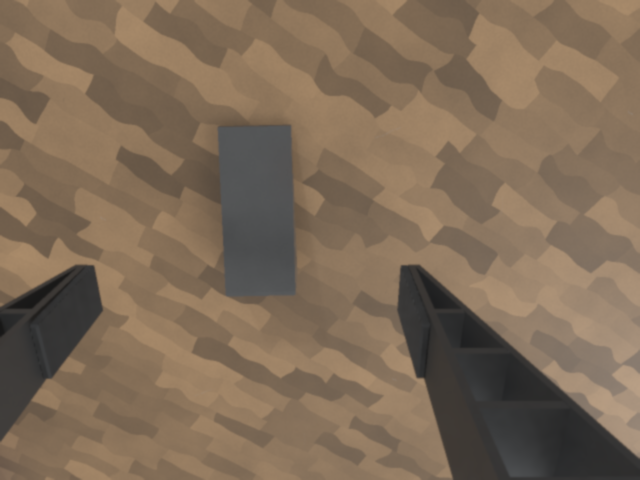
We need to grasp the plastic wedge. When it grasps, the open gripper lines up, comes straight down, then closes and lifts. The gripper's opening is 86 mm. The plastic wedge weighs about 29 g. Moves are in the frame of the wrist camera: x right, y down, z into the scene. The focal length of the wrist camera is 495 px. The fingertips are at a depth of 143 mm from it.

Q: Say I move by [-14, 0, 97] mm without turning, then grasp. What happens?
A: It's held firmly, and lifts cleanly.

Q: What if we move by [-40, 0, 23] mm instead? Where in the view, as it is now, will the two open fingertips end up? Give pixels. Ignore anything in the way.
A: [12, 281] and [269, 281]

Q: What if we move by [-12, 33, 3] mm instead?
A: [64, 398] and [357, 398]

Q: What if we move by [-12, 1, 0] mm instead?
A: [56, 292] and [355, 292]

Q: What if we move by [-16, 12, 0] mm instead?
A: [44, 329] and [343, 329]
